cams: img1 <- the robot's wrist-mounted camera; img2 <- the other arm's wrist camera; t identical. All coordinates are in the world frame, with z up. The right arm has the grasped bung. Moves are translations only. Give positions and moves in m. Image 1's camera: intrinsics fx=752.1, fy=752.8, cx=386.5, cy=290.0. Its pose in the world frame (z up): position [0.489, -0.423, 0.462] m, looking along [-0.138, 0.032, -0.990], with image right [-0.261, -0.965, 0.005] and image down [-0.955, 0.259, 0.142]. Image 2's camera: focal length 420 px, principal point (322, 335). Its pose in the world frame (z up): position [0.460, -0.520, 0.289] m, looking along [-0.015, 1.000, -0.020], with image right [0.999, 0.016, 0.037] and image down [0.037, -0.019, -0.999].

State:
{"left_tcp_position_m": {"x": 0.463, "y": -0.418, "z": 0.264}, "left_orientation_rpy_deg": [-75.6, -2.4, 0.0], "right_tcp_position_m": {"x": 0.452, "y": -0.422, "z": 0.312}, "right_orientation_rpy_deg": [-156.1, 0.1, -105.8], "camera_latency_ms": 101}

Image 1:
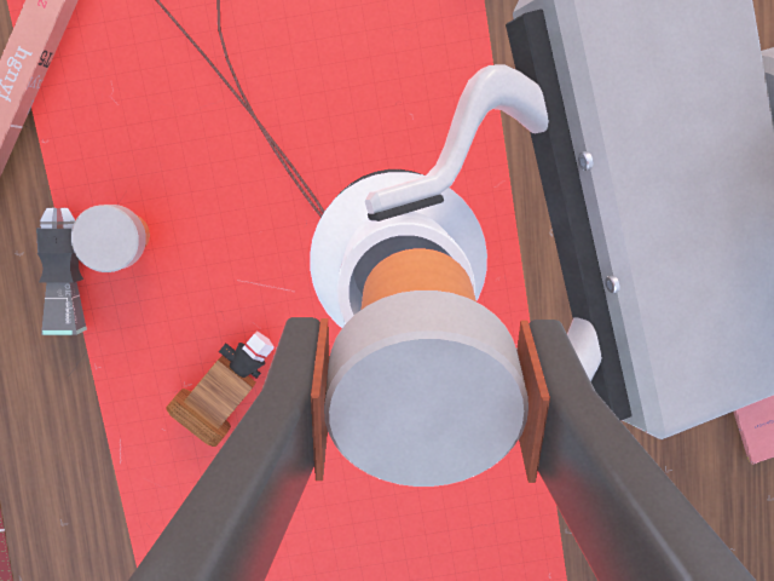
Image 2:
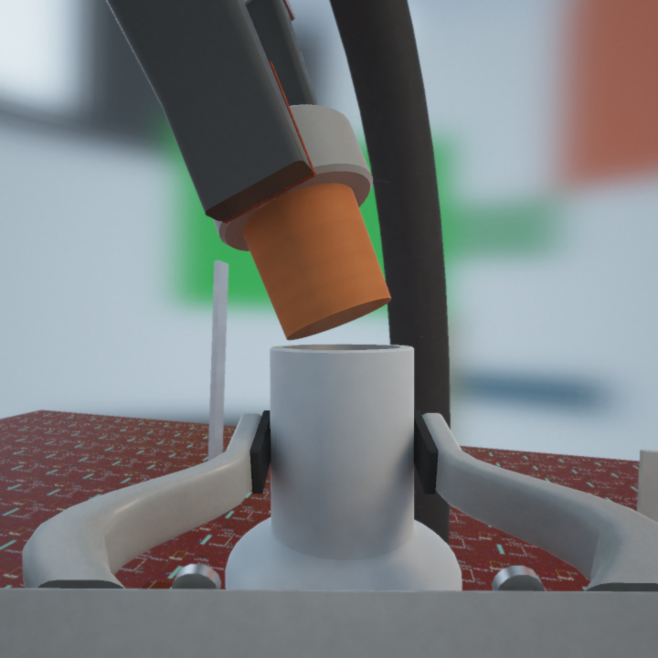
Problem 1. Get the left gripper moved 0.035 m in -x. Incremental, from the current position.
{"x": -0.035, "y": 0.000, "z": 0.000}
